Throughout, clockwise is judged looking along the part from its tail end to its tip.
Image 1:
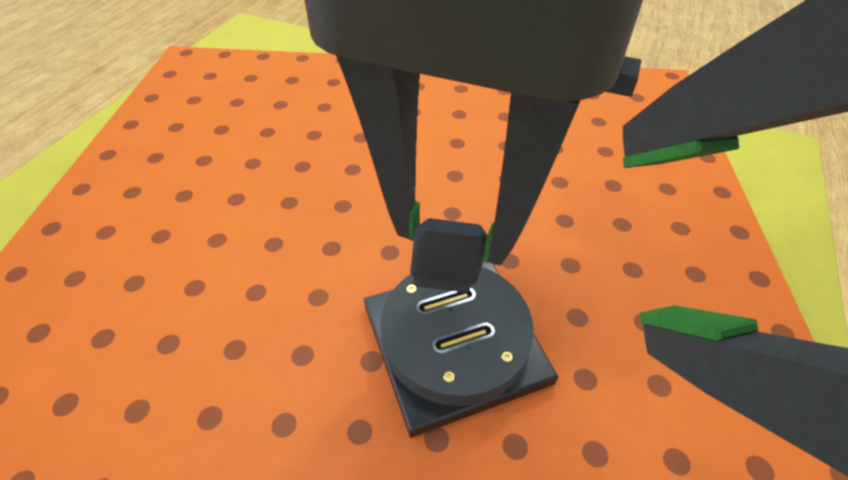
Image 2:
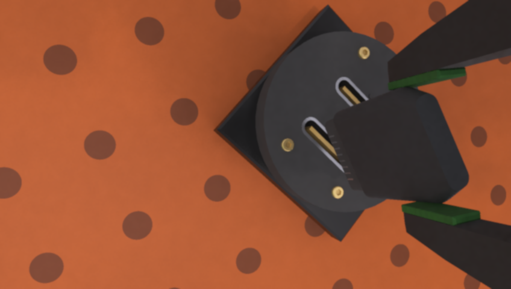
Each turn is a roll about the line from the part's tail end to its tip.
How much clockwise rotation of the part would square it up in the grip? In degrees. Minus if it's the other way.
15.7
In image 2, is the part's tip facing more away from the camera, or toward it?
Away
